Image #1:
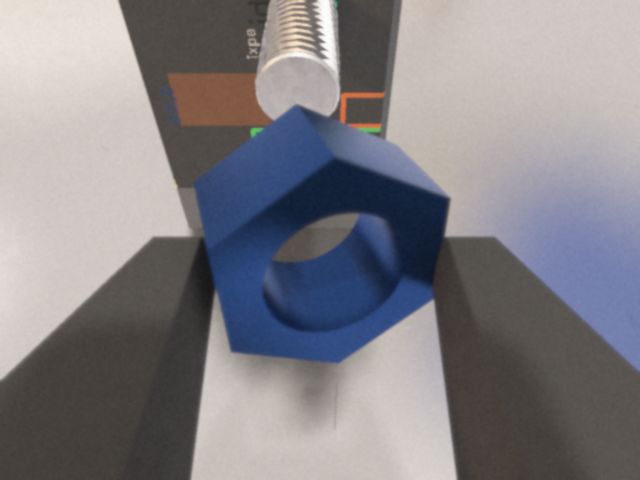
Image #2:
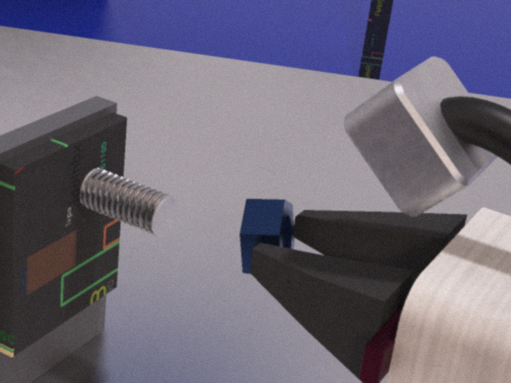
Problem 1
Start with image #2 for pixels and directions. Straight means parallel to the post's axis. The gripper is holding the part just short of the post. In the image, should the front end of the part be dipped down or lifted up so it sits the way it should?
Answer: up

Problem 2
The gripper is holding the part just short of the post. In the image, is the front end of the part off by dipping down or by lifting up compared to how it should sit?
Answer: down

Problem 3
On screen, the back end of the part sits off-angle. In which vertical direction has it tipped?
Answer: Up

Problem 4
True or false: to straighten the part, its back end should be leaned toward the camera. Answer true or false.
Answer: true

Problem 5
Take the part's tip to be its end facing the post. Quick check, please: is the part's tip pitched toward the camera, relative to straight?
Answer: Yes

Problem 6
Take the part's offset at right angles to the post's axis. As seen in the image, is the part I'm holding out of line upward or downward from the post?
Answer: upward
